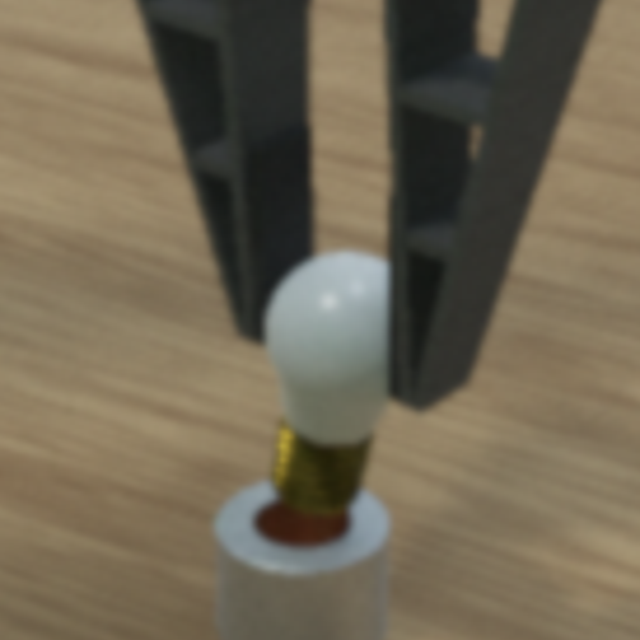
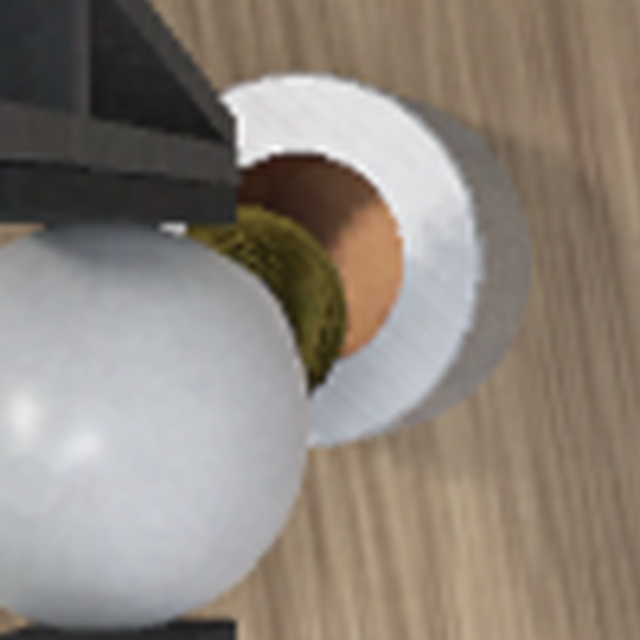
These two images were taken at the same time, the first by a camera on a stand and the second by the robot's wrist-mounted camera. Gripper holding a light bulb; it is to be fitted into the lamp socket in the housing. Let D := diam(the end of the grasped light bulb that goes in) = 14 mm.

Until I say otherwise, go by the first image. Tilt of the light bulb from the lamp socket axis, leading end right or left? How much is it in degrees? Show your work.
Leading end at x=315, y=486
30 mm back along its center line: x=348, y=326
If it were straight, that would be at x=315, y=307
The difference has a component of 32.7 px right
At about 7.11 px/mm, that's 32.7 / 7.11 = 4.6 mm
Its tail end leans asin(4.6 / 30) = 9° that way, so its leading end points left
Answer: left, 9 degrees
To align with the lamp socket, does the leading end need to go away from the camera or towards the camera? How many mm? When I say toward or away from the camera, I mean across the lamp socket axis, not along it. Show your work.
The first image: leading end at x=315, y=486, lamp socket at x=303, y=520
The second image: leading end at x=251, y=308, lamp socket at x=296, y=260
Let g be the gap along the axis, d the offset away from the first image's camera, and s the offset to the right in the first image
s ≈ 1.8 mm
In the first image it looks 5.1 mm out along the axis: 0.84 g + 0.54 d = 5.1
In the second image it looks 2.9 mm out along the axis: 0.26 g - 0.7 d - 0.66 s = 2.9
Solving: g = 7.9 mm, d = -2.9 mm
Answer: away, 2.9 mm
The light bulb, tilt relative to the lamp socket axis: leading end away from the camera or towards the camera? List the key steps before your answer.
If it were straight, the light bulb would be seen about 58° from end-on
It's seen about 50° from end-on
Its tail end leans 58 - 50 = 8° towards the camera, so its leading end points away from the camera
Answer: away
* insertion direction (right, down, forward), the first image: [-0.06, 0.88, 0.47]
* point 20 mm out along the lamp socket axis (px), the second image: x=210, y=258
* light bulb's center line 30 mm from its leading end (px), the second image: x=96, y=431
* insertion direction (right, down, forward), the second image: [0.20, 0.00, 0.98]
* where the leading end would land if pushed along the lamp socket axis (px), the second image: x=284, y=307
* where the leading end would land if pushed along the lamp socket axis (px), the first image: x=315, y=531
